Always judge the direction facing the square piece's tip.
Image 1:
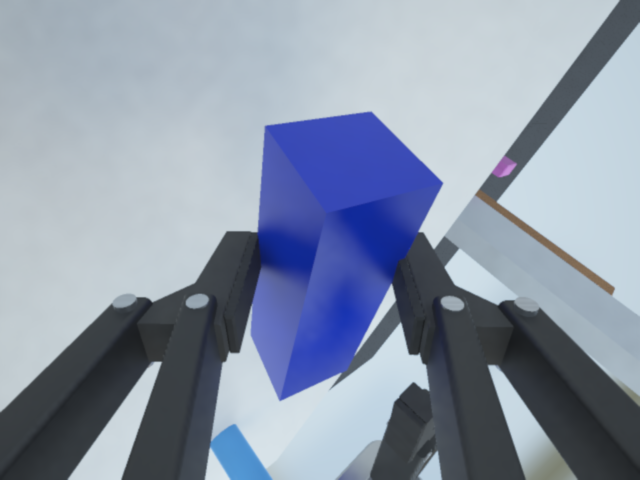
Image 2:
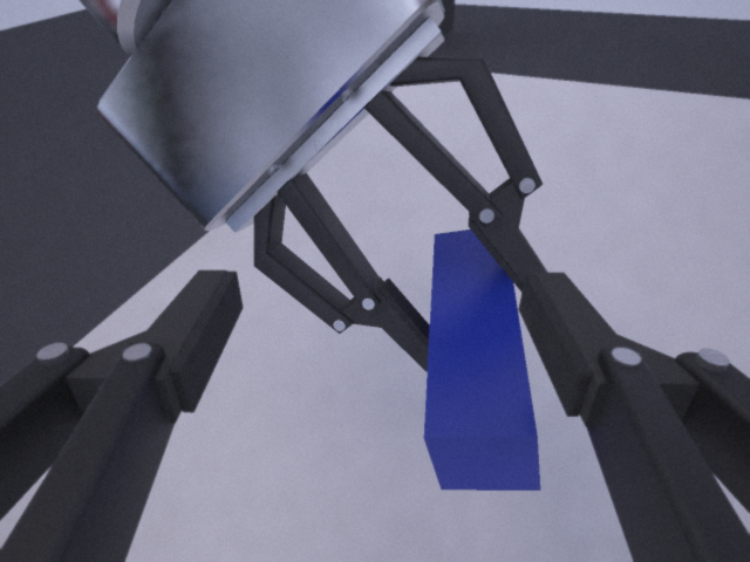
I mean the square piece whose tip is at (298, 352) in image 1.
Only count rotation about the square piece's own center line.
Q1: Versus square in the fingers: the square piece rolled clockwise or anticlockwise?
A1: clockwise

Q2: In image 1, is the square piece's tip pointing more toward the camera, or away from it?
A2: away

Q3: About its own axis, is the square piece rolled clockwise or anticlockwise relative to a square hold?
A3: clockwise
